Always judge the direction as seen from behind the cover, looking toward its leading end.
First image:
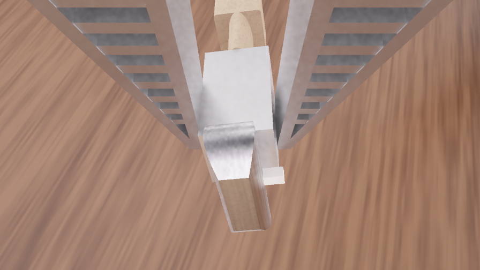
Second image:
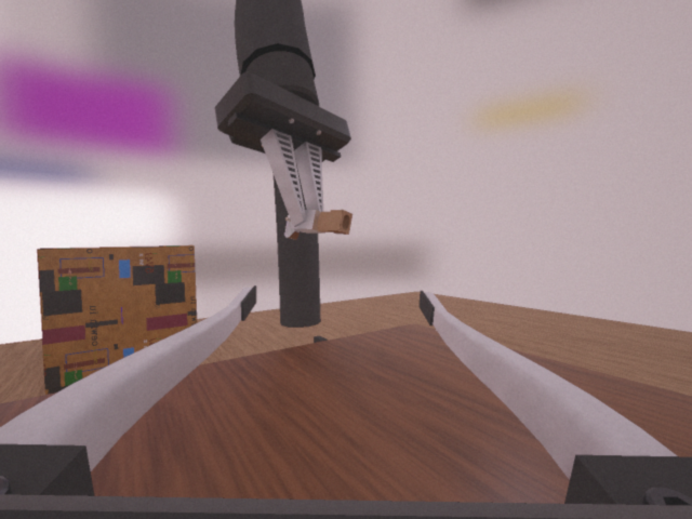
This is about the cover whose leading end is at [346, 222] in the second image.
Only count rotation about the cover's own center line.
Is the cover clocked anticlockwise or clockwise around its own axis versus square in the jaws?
Anticlockwise
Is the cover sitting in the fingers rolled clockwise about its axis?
No
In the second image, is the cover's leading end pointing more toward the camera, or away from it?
Toward
